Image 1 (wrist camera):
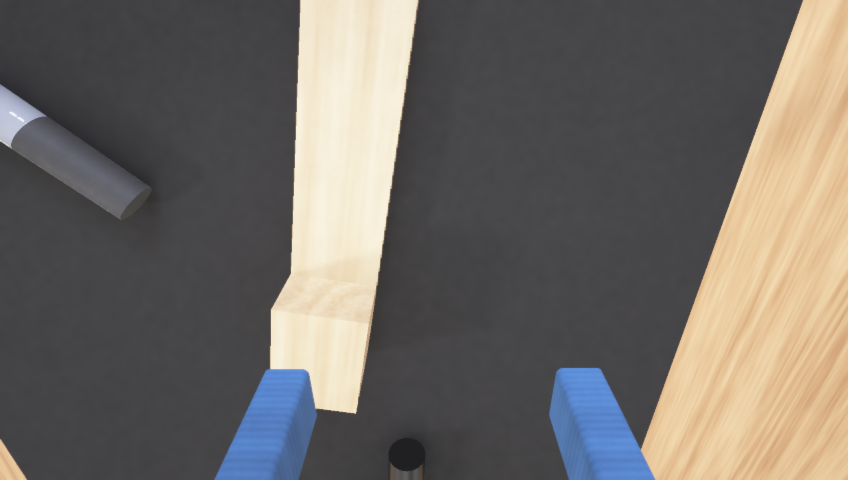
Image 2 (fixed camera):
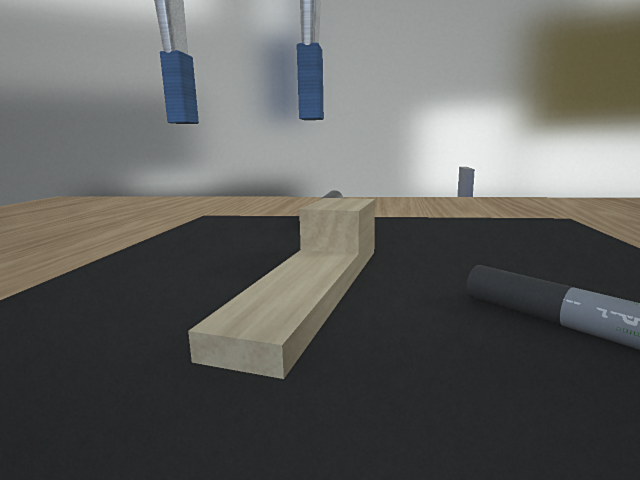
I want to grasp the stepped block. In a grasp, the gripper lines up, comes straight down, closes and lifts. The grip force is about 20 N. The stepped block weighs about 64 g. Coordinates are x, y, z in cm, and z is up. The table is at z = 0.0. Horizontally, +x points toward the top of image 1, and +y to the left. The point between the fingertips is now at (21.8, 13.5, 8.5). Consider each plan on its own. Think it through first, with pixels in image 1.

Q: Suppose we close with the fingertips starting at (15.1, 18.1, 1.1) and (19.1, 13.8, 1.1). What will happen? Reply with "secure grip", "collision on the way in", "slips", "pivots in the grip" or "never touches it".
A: Open fingertips: (333, 373) and (423, 305)
Their height above the table: 1.1 cm
Way in: clear.
The fingers overlap it by 2.6 cm from their tips.
They meet a corner or a slope.
That's too steep for friction to hold.
Answer: slips

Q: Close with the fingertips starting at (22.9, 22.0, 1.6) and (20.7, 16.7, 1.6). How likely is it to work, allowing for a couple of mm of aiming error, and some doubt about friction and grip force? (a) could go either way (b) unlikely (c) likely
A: Open fingertips: (207, 228) and (352, 278)
Their height above the table: 1.6 cm
Way in: a finger hits the stepped block at (341, 327).
Answer: b

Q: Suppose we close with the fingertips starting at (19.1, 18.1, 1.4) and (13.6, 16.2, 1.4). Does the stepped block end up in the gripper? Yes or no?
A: Open fingertips: (322, 308) and (373, 401)
Their height above the table: 1.4 cm
Way in: a finger hits the stepped block at (325, 335).
Answer: No

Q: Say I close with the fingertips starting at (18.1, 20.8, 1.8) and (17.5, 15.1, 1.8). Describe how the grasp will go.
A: Open fingertips: (258, 332) and (394, 345)
Their height above the table: 1.8 cm
Way in: clear.
The fingers overlap it by 1.9 cm from their tips.
Width at the pads: 3.5 cm
Once gripped, the pads press on it head-on.
Weight: about 64 g
Center of mass: (335, 261), 3.6 cm horizontally from the middle of where it's gripped
The pads can hold that.
Answer: It's held firmly, and lifts cleanly.

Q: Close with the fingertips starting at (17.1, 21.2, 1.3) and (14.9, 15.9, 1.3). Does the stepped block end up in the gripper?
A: Open fingertips: (257, 342) and (379, 379)
Their height above the table: 1.3 cm
Way in: clear.
The fingers overlap it by 2.4 cm from their tips.
Width at the pads: 3.6 cm
Once gripped, the pads press on it about 5° from head-on.
Weight: about 64 g
Center of mass: (335, 261), 5.5 cm horizontally from the middle of where it's gripped
The pads can hold that.
Answer: Yes.

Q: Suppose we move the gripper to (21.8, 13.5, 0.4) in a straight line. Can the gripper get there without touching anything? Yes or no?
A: Path of the gripper's tip: (432, 393) to (430, 240)
Height above the table: 8.5 cm to 0.4 cm
After 7.4 cm, a finger hits the stepped block at (352, 232).
Answer: No

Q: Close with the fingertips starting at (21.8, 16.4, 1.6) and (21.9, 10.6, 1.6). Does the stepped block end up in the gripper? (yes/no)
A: Open fingertips: (356, 256) and (505, 254)
Their height above the table: 1.6 cm
Way in: clear.
Between the pads: nothing. They close 0.4 cm short of it.
Answer: no

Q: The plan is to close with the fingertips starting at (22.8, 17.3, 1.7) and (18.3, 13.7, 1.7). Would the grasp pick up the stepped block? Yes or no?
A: Open fingertips: (330, 233) and (425, 329)
Their height above the table: 1.7 cm
Way in: clear.
The fingers overlap it by 2.0 cm from their tips.
They only catch its edge, so the first finger pushes it aside.
Answer: No
